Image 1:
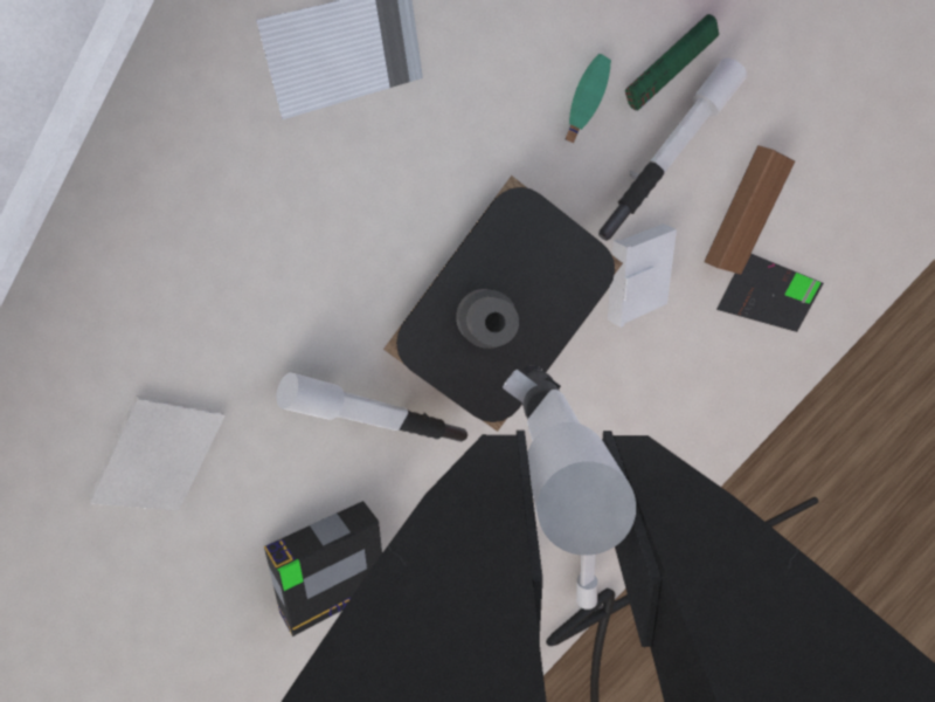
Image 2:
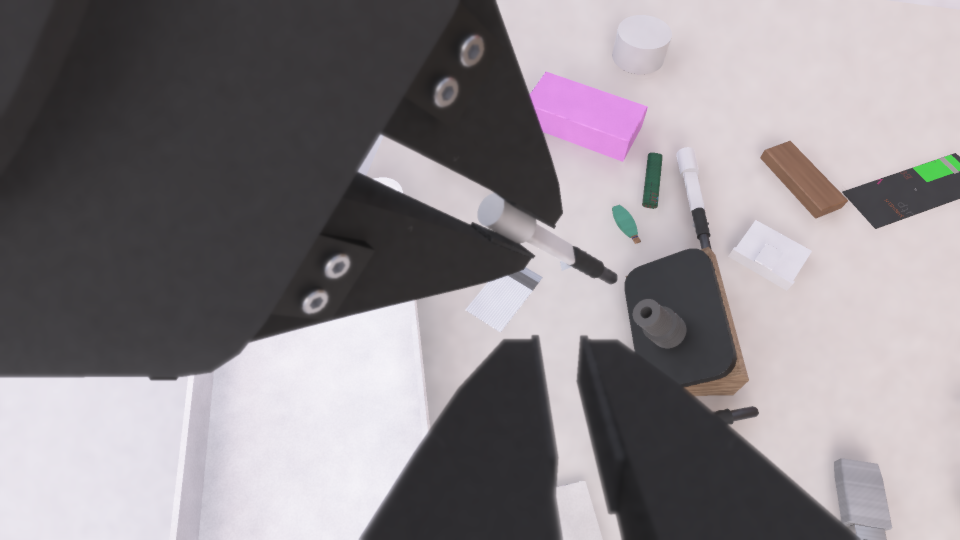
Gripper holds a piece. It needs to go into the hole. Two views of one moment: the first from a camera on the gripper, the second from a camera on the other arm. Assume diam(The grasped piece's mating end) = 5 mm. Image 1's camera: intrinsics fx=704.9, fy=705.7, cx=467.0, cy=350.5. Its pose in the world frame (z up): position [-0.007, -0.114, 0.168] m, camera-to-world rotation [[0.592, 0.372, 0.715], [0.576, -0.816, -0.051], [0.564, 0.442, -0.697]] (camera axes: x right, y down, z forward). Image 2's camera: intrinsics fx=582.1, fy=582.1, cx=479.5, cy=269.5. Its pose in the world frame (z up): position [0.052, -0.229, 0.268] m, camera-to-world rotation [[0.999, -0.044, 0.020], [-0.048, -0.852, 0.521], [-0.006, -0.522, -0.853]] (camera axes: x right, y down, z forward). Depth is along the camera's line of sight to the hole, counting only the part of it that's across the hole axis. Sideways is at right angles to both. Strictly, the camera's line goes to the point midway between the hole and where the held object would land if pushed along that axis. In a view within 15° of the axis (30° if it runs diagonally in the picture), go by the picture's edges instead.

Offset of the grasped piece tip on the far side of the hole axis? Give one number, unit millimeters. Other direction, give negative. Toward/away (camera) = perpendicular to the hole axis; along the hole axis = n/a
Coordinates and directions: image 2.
-8
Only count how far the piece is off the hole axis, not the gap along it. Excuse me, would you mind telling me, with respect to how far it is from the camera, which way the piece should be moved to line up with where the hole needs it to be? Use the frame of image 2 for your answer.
Farther from the camera
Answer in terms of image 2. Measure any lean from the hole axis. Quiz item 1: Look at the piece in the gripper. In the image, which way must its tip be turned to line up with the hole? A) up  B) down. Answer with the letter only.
B
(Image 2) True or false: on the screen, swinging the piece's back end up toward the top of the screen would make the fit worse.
False
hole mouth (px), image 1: x=495, y=322
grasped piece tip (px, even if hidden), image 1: x=531, y=375
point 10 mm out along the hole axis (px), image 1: x=500, y=325
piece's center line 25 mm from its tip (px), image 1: x=543, y=403
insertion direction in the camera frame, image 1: [-0.10, -0.11, 0.99]
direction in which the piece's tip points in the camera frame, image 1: [0.01, -0.16, 0.99]
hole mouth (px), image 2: x=646, y=312
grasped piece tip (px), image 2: x=613, y=279
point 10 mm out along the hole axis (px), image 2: x=636, y=304
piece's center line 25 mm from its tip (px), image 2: x=578, y=259
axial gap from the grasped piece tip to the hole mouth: 45 mm
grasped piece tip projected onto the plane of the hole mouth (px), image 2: x=661, y=319
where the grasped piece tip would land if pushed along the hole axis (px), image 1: x=500, y=352
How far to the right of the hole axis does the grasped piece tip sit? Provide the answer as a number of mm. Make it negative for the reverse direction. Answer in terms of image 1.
+1
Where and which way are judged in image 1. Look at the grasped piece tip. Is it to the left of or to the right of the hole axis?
right
